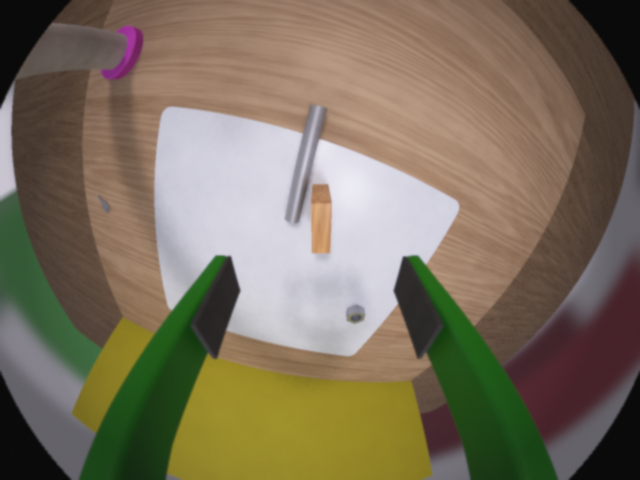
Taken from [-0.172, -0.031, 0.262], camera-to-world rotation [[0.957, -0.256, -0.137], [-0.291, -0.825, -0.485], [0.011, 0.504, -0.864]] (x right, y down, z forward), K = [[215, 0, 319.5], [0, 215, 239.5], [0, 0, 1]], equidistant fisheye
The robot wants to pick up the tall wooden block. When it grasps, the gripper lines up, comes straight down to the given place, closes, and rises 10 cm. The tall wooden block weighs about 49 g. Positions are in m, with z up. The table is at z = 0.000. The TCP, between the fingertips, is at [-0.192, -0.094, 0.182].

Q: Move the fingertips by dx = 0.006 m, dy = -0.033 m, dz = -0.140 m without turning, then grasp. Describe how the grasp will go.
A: It's held firmly, and lifts cleanly.

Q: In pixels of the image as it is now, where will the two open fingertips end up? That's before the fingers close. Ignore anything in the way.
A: [294, 214] and [366, 215]

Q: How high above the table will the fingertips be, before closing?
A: 0.042 m

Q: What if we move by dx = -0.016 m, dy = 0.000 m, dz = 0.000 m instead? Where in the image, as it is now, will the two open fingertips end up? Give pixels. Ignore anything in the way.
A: [212, 279] and [366, 282]

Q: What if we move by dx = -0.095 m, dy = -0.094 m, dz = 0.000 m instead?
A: [208, 365] and [291, 375]

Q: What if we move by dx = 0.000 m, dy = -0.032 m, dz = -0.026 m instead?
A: [271, 286] and [389, 285]

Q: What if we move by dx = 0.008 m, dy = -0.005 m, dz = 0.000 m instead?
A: [253, 277] and [411, 276]
